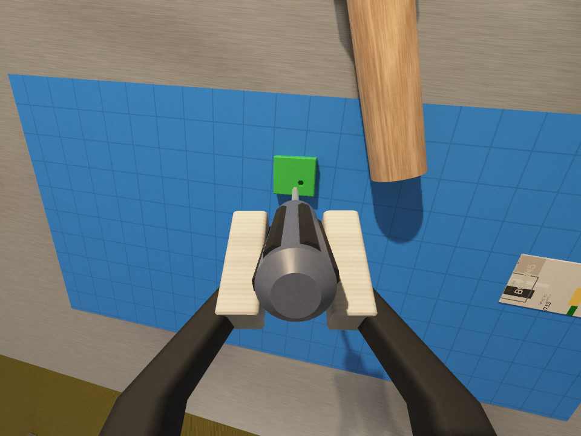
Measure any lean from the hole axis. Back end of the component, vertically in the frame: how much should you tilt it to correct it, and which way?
4°, down
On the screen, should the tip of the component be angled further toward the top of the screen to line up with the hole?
Yes
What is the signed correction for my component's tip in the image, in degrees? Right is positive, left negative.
9°
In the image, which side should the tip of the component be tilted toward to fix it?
Right
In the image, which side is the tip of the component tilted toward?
Left
